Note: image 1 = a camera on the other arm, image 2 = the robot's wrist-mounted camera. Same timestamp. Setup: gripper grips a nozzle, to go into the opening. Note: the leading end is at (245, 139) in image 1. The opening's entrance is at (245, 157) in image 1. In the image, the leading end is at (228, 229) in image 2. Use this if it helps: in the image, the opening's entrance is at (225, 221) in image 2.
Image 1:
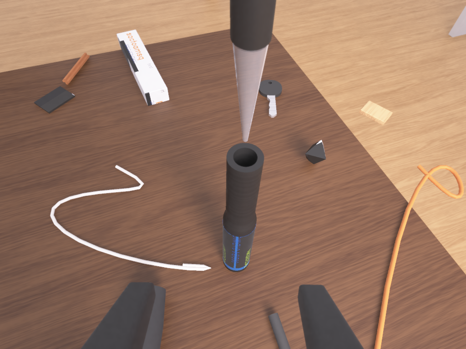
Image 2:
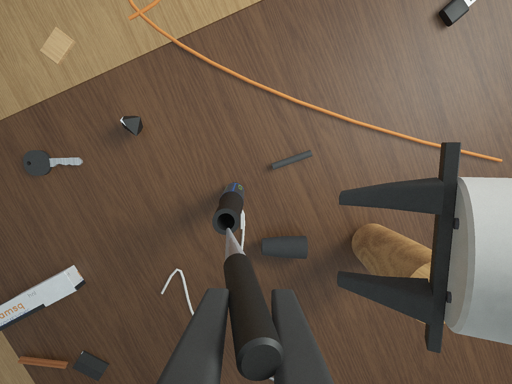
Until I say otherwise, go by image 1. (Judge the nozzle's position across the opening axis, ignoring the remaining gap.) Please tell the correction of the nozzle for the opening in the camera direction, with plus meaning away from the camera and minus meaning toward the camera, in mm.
+2.4 mm

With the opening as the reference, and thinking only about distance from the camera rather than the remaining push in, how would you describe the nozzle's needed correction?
Further from the camera

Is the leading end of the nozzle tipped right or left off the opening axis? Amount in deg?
Right, 1°

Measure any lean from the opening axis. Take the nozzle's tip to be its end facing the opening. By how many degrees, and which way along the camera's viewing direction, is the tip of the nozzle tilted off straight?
8° away from the camera

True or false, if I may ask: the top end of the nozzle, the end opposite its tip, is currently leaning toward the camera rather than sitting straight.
True
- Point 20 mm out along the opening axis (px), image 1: (248, 124)
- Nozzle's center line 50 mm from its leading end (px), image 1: (251, 32)
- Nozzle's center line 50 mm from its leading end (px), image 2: (237, 267)
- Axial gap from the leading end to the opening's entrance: 14.0 mm
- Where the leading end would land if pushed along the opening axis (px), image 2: (229, 223)
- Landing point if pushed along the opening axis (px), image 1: (243, 161)

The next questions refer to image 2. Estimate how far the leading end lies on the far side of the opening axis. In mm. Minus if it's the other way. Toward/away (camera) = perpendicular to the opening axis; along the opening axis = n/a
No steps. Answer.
0.1
